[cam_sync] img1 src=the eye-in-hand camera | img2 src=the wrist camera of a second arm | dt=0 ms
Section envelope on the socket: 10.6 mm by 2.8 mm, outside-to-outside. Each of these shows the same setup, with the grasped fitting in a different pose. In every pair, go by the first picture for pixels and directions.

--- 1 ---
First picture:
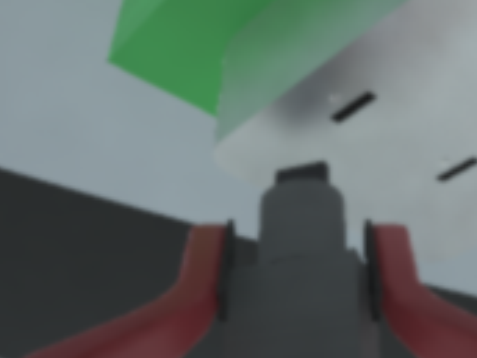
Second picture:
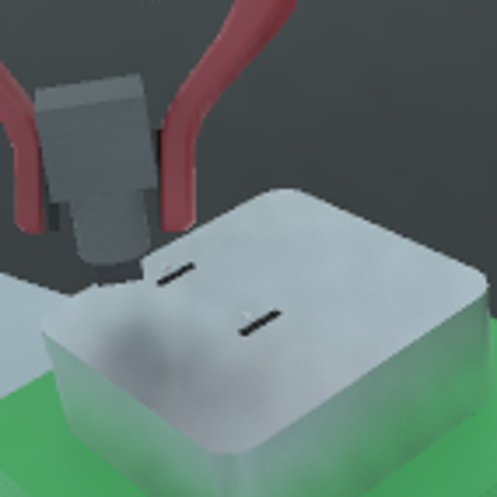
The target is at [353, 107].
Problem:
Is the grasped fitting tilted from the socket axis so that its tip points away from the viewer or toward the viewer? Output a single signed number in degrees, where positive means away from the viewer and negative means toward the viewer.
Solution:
+4
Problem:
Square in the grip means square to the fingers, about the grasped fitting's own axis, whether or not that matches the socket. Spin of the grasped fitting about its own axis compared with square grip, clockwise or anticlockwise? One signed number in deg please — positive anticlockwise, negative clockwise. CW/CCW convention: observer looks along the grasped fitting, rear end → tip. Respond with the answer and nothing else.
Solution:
+19
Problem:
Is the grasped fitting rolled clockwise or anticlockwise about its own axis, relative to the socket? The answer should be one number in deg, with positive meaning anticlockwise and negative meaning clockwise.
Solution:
-31
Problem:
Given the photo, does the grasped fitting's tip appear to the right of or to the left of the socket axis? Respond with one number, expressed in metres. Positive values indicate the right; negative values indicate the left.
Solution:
-0.0093
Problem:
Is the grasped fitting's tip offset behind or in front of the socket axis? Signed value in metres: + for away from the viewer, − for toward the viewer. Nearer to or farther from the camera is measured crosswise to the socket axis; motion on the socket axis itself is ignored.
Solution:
+0.0108
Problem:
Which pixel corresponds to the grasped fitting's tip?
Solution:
[302, 168]
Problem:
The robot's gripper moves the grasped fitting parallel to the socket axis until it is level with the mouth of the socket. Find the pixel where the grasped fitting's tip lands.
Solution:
[303, 143]
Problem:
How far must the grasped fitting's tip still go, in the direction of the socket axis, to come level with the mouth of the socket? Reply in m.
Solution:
0.0060 m

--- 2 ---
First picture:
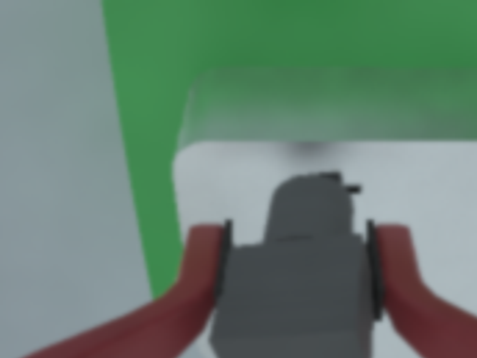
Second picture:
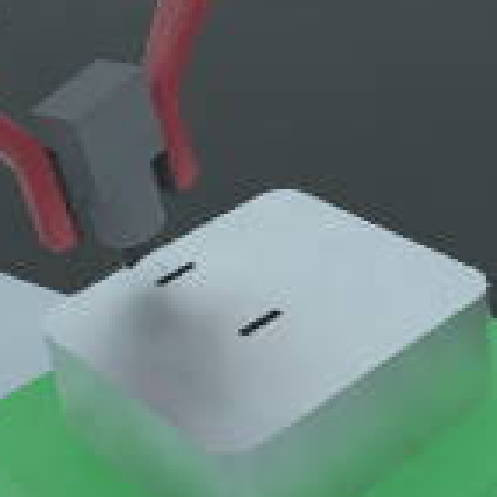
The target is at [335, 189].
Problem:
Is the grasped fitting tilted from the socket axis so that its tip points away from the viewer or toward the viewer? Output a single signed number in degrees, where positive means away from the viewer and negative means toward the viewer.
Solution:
0
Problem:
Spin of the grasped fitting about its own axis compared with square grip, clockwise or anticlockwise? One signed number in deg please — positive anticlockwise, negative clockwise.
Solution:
+13
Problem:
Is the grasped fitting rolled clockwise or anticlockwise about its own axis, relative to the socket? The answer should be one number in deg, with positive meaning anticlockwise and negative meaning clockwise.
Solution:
+13
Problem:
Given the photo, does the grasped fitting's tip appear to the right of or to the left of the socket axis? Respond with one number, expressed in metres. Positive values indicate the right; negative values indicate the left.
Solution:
-0.0036
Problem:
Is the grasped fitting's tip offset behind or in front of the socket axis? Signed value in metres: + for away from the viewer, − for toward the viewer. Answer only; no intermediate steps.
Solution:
-0.0067
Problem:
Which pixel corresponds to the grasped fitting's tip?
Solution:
[316, 178]
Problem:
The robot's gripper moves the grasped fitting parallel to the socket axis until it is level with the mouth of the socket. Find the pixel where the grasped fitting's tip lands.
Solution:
[315, 163]
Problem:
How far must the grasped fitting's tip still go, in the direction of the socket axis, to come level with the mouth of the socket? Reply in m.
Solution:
0.0045 m

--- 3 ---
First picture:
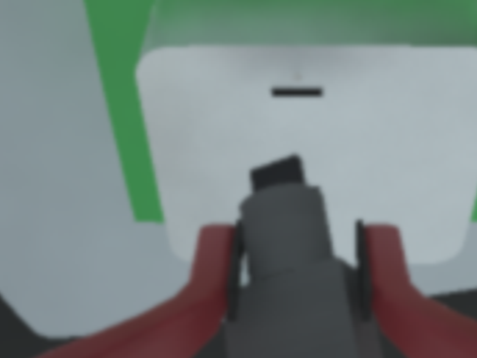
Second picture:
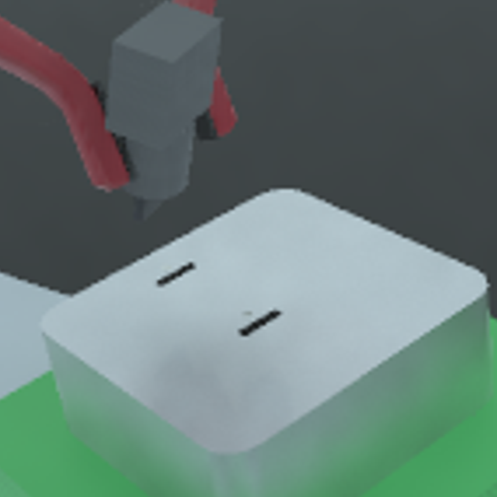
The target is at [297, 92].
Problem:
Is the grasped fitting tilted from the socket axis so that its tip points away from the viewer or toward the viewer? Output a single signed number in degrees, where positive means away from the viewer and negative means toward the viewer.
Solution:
-15
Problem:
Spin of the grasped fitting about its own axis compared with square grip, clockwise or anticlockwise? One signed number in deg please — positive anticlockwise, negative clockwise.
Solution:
+24
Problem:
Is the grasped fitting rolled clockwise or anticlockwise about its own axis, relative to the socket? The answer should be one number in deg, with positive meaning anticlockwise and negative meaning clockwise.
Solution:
+25
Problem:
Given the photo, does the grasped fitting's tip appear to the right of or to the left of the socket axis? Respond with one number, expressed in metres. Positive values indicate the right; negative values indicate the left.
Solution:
-0.0040
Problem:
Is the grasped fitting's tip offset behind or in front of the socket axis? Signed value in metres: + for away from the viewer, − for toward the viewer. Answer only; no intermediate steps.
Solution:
+0.0008
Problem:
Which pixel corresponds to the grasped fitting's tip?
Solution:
[275, 164]
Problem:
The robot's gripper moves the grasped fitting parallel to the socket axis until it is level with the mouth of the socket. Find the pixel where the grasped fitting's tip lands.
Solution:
[277, 95]
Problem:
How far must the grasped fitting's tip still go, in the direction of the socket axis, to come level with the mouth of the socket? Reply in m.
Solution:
0.0192 m

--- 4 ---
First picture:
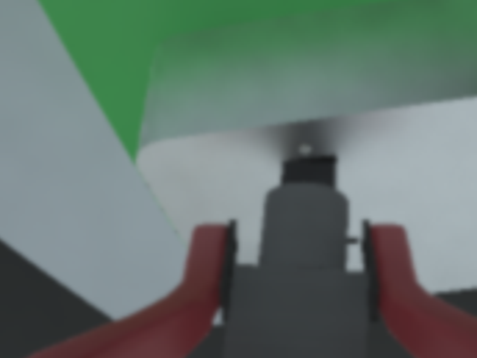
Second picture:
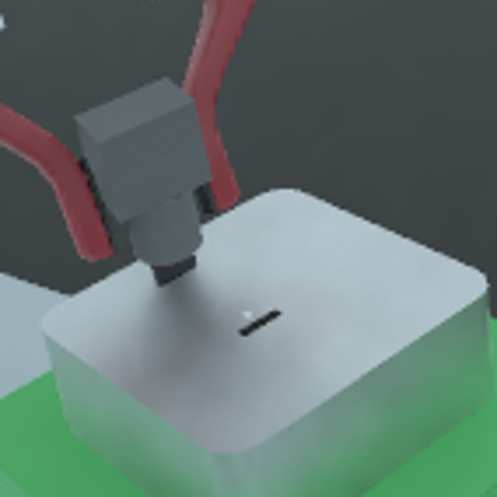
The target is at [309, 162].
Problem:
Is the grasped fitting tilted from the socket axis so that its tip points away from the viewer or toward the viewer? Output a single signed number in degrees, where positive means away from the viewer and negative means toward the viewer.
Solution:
-5
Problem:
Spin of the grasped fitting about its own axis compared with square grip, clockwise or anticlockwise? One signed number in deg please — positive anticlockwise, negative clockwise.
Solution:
0
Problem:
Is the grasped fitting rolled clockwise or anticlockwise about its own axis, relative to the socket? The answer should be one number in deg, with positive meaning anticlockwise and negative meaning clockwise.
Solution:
-11
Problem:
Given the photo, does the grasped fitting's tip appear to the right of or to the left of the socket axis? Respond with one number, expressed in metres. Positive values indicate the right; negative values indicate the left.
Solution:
0.0000
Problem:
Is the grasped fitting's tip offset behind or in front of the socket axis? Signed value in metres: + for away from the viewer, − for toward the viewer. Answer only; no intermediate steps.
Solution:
+0.0001
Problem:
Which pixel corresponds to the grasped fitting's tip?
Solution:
[309, 165]
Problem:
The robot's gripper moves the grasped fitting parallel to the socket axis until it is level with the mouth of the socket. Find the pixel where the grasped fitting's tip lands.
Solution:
[309, 162]
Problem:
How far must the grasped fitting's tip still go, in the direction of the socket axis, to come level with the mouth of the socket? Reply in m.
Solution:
0.0006 m
